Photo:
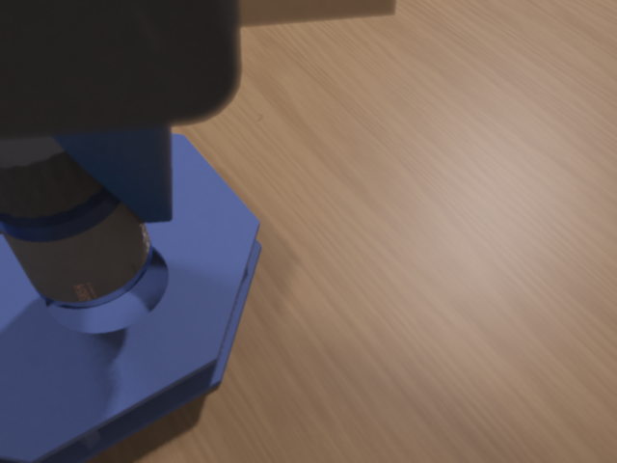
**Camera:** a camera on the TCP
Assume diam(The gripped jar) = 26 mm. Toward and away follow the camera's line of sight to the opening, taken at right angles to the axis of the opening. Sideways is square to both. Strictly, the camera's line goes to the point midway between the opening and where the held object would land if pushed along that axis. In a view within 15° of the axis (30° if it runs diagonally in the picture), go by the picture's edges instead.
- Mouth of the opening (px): [107, 281]
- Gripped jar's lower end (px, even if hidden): [95, 265]
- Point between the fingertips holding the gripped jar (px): [77, 212]
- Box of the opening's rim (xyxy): [44, 236, 168, 332]
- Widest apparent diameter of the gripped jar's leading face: 105 px
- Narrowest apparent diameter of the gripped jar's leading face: 72 px
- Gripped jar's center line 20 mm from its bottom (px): [65, 201]
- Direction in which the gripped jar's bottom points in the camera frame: [0.07, 0.67, 0.74]
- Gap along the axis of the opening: 9.6 mm
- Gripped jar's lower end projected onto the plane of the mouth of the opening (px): [104, 292]
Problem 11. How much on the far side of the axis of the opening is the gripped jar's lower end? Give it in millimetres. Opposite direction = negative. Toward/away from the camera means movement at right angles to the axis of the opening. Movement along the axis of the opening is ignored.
-2.7
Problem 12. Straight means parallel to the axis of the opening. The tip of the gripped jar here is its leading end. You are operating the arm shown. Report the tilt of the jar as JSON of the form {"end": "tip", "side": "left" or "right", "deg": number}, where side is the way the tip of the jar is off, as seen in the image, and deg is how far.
{"end": "tip", "side": "right", "deg": 3.7}
